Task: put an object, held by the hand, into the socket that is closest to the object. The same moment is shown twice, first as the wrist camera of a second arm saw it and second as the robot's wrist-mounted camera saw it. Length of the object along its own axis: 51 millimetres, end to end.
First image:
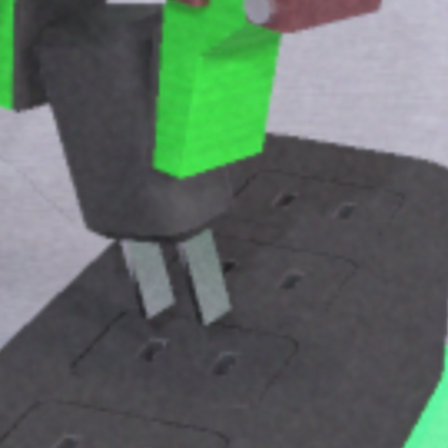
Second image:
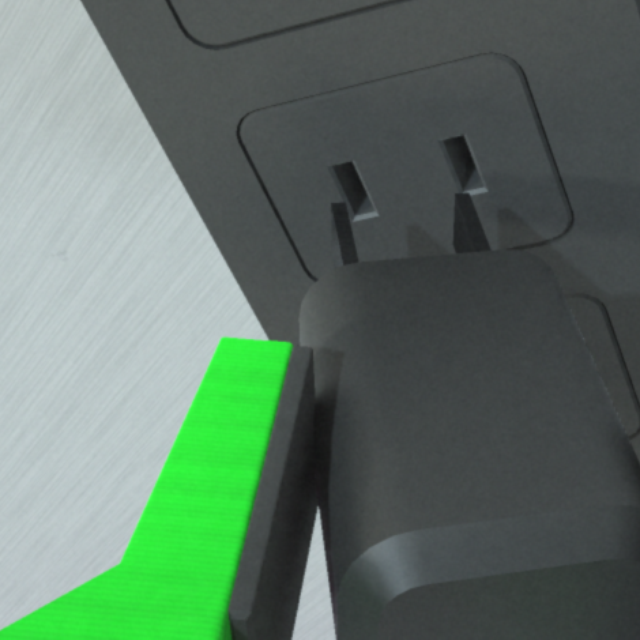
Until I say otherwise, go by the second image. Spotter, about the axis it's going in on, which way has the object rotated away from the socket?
Clockwise
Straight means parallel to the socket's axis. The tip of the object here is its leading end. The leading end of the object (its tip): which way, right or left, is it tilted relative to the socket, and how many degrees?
Left, 14°
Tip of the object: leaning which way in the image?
Left
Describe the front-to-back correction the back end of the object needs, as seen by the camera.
Leaning away from the camera
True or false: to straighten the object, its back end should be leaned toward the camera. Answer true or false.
false
